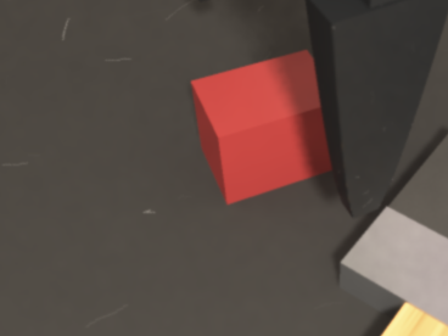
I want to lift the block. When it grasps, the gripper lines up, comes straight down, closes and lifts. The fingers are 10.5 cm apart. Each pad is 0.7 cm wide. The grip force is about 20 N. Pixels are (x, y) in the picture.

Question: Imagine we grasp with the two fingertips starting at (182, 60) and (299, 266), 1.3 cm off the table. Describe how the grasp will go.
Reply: It's held firmly, and lifts cleanly.
